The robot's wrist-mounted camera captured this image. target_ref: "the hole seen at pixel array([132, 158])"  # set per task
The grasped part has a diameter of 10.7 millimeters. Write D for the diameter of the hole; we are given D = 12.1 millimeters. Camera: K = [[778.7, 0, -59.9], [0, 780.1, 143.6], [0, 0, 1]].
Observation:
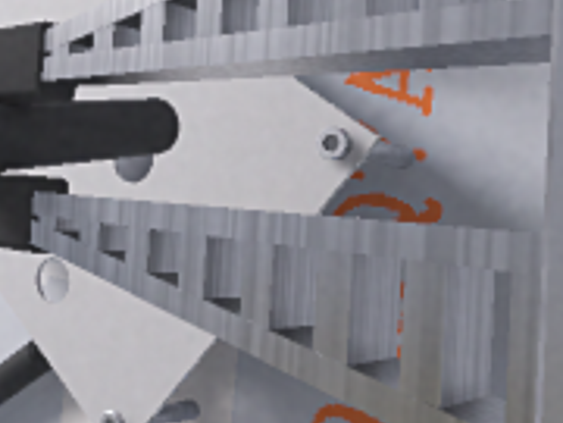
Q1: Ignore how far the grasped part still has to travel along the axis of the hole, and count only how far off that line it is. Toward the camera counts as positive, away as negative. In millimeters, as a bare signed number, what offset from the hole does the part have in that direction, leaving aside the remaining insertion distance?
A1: 29.1
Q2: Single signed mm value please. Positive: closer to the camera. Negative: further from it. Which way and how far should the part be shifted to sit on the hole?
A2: -29.1
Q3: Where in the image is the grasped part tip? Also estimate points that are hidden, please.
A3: (160, 125)
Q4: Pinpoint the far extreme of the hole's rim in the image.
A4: (113, 155)
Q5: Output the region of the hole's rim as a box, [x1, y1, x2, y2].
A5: [113, 133, 153, 183]
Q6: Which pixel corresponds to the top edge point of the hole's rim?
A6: (136, 133)
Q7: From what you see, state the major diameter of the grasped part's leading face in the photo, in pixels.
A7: 41 px
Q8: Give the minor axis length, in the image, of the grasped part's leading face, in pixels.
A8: 34 px
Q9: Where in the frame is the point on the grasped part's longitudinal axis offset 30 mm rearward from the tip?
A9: (47, 134)
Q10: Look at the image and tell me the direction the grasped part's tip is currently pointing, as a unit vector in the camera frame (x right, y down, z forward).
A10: [0.79, -0.06, 0.61]
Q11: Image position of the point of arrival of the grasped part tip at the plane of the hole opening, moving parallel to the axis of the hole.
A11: (247, 141)
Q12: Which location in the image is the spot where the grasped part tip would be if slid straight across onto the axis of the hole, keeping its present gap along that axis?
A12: (44, 146)
